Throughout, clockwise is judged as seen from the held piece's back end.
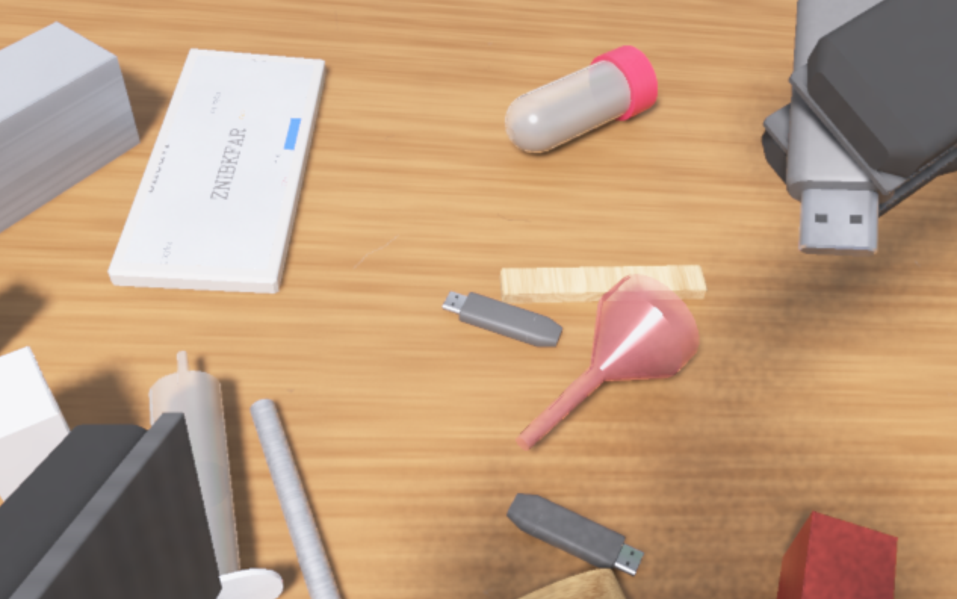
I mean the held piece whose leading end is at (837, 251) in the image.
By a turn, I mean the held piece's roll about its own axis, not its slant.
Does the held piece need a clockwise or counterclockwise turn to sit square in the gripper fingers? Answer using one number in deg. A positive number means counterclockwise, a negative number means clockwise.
+19
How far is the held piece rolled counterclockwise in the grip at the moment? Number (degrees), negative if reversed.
-19
